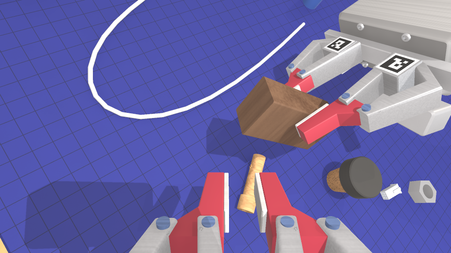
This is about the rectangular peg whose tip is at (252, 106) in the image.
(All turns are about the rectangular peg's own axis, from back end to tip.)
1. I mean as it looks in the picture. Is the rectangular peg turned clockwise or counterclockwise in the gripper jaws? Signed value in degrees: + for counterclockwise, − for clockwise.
-21
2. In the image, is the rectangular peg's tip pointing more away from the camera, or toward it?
Toward
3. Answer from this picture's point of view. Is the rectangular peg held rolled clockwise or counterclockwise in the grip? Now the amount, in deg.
Clockwise, 21 deg
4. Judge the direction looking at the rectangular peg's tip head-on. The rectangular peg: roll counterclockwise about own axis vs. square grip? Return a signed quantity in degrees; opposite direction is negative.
-21
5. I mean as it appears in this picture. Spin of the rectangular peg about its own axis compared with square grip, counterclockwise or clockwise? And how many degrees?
Clockwise, 21 deg
